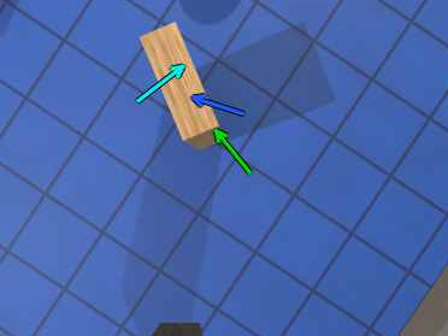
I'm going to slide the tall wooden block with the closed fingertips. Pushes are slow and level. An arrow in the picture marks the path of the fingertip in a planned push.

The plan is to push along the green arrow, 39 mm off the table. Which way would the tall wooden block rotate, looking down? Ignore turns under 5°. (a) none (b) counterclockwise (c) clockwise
a
